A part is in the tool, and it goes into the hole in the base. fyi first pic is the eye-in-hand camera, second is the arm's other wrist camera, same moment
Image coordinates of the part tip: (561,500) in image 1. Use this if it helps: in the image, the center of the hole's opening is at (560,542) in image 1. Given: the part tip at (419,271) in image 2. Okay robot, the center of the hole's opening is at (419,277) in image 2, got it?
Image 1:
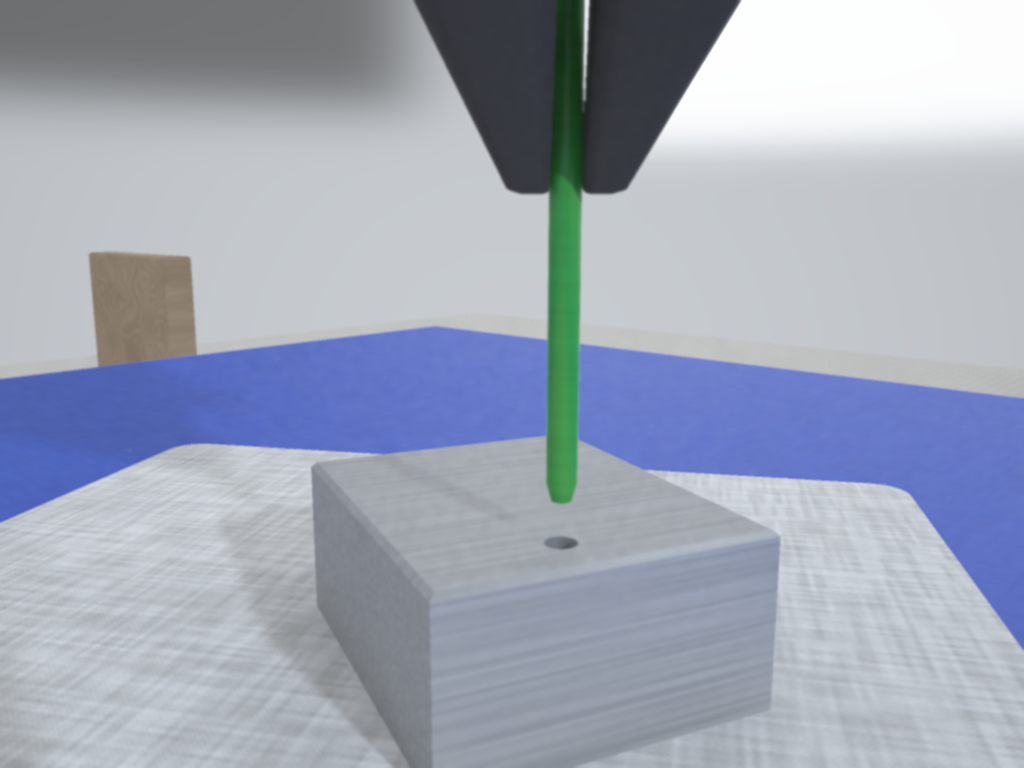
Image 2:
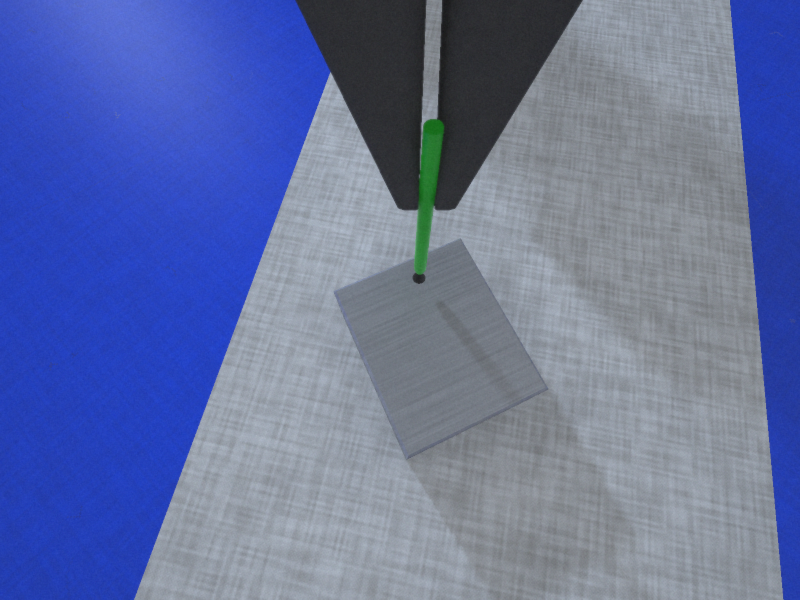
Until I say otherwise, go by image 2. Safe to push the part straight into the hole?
Yes. It's lined up and straight, so push it straight in.

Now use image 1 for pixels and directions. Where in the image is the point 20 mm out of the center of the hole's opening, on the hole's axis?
(562,401)

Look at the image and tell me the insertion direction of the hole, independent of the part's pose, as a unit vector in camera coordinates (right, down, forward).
[0.00, 0.98, 0.18]

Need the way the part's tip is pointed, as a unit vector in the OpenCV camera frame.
[0.00, 0.98, 0.19]

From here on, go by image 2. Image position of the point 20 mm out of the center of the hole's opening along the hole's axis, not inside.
(421,253)

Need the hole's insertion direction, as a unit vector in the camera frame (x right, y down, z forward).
[0.00, 0.36, 0.93]

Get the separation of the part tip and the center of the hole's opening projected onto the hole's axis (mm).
6 mm

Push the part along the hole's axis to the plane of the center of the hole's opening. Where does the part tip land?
(418,277)

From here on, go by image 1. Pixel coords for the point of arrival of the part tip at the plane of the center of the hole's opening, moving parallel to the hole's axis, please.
(560,542)
